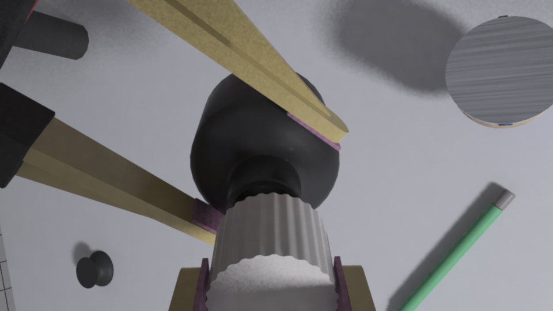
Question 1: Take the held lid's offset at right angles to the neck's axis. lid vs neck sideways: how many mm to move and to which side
2 mm, left

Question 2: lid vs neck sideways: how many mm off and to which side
2 mm, right
